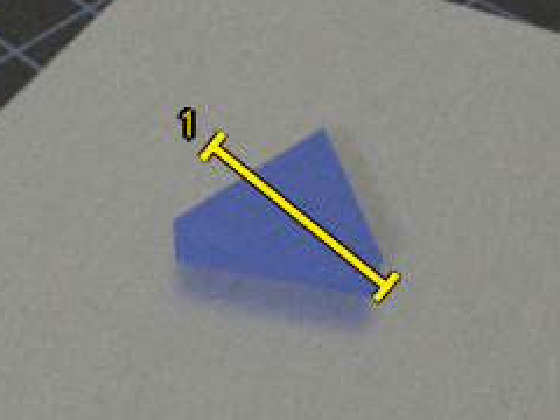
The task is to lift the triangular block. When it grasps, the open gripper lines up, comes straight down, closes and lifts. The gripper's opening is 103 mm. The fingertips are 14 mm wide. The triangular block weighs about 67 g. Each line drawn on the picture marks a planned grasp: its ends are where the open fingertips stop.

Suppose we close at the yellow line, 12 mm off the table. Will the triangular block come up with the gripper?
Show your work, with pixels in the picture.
Open fingertips: [212, 146] and [386, 286]
Way in: clear.
The fingers overlap it by 15 mm from their tips.
Width at the pads: 65 mm
Once gripped, the pads press on it head-on.
Weight: about 67 g
Center of mass: [291, 219], 14 mm horizontally from the middle of where it's gripped
The pads can hold that.
Answer: Yes
